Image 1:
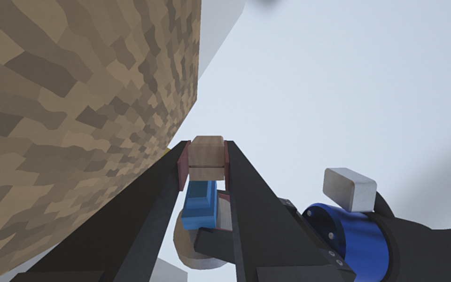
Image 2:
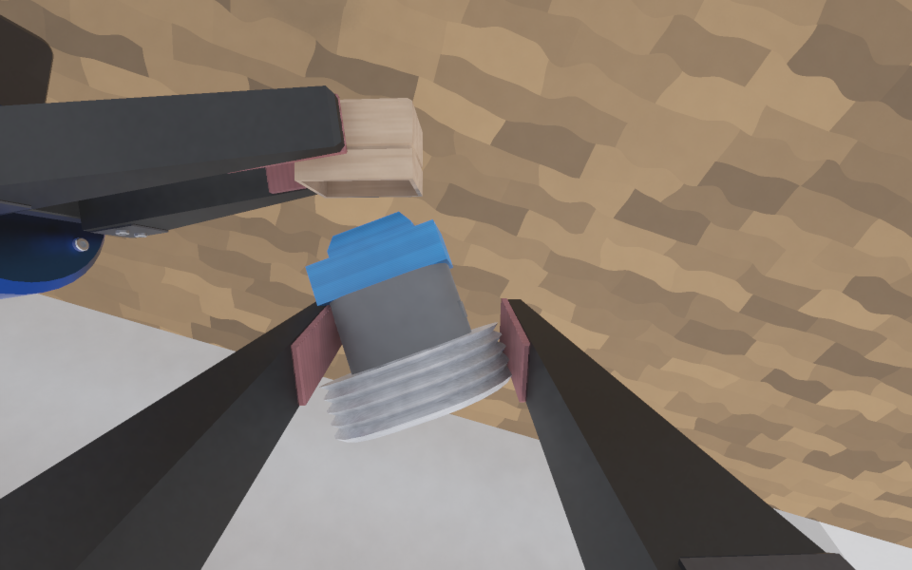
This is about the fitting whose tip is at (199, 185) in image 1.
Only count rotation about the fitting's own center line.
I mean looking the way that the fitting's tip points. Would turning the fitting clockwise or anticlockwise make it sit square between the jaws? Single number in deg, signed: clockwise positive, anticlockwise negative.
+7
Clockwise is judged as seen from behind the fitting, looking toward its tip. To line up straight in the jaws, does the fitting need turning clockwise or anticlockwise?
clockwise
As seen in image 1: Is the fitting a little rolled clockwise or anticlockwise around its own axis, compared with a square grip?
clockwise
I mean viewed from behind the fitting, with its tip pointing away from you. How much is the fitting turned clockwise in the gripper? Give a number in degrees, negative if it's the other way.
-7
